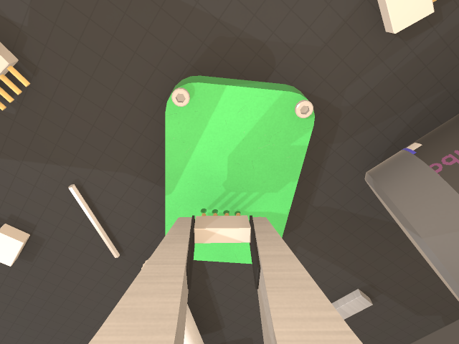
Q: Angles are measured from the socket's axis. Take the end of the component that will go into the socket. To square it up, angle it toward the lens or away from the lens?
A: Toward the lens
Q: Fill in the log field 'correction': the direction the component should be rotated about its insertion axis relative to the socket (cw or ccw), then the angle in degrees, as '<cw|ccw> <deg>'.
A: cw 6
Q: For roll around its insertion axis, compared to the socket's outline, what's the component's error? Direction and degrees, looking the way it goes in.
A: Counterclockwise 6°
